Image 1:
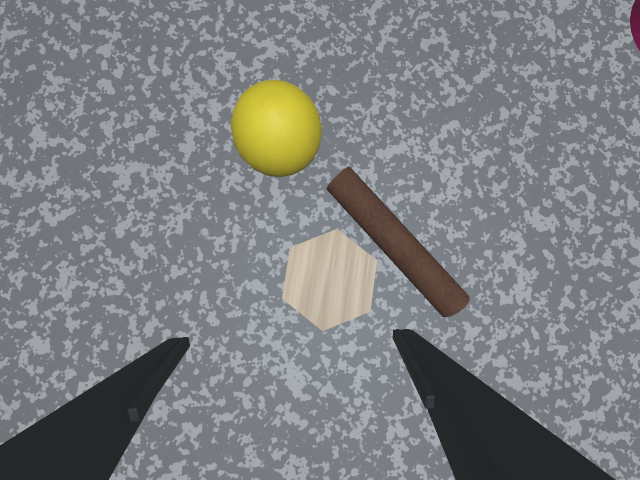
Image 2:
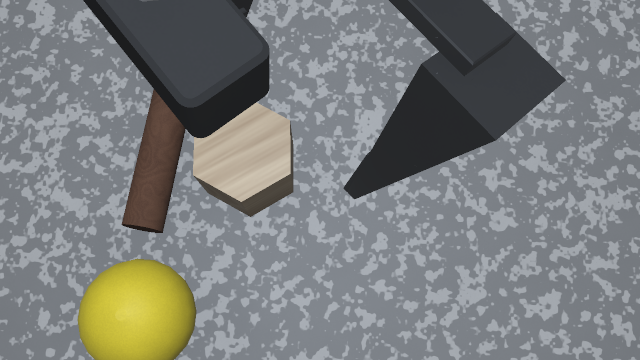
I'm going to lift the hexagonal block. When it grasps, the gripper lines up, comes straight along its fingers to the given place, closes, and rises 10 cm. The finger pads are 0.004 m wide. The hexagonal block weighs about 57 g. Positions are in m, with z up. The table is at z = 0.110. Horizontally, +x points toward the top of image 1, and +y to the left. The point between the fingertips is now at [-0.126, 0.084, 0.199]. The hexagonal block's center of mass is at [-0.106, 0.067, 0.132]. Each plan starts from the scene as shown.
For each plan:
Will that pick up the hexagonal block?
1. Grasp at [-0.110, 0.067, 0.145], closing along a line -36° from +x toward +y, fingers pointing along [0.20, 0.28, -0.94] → Yes
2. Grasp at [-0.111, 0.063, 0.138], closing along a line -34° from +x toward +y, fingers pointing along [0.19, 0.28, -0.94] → Yes
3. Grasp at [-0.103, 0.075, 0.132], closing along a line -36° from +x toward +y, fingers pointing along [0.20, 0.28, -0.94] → Yes
